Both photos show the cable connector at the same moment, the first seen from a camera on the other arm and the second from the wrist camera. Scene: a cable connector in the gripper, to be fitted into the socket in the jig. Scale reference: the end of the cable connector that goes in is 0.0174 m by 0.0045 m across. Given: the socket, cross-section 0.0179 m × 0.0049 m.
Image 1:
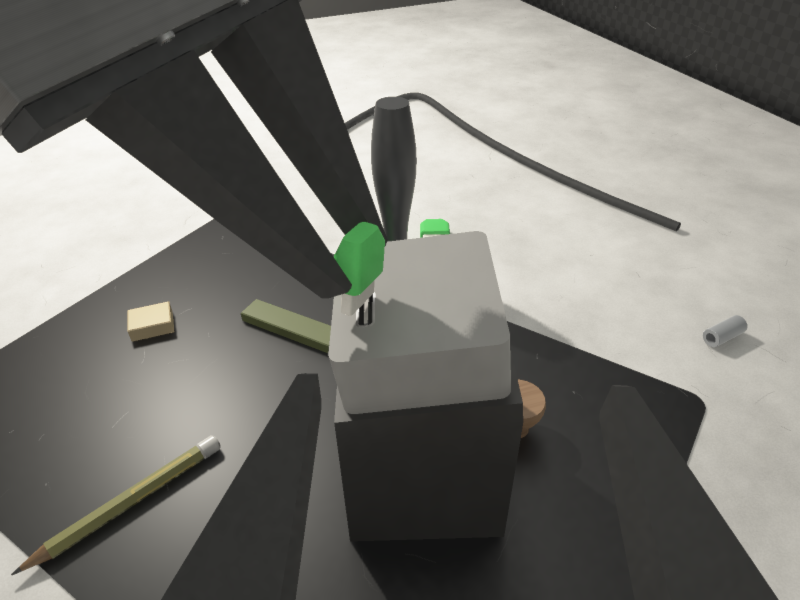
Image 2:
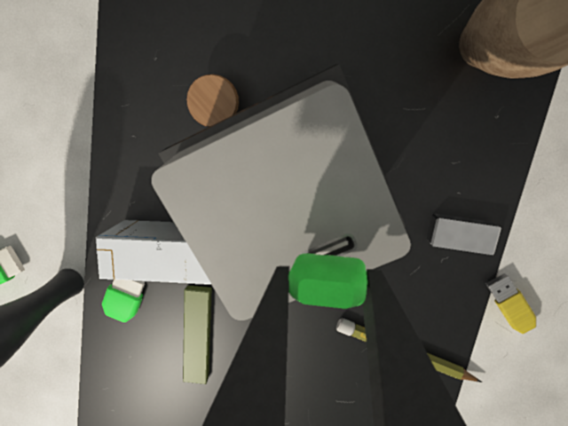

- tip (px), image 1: (357, 302)
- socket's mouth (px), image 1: (365, 308)
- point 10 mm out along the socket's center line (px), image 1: (360, 286)
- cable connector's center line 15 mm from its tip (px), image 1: (359, 266)
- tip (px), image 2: (331, 261)
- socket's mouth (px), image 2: (327, 251)
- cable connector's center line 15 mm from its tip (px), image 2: (328, 277)
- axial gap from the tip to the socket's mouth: 3 mm
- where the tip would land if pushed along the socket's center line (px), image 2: (330, 257)
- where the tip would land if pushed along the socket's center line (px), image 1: (359, 309)

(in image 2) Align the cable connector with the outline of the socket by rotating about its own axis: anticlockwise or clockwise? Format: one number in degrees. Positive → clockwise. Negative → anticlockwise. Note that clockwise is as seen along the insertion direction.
-27

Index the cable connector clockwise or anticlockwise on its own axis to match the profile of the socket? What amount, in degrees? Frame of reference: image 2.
anticlockwise, 27°

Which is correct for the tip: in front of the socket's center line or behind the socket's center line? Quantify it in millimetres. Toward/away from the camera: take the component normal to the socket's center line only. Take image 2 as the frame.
behind, 2 mm

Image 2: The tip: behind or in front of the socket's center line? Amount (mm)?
behind, 2 mm

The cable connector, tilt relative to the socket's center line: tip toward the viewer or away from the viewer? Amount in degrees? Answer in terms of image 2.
away, 11°

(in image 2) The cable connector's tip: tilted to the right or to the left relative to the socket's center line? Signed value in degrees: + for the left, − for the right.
-6

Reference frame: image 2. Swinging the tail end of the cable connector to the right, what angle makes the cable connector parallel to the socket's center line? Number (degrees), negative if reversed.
6
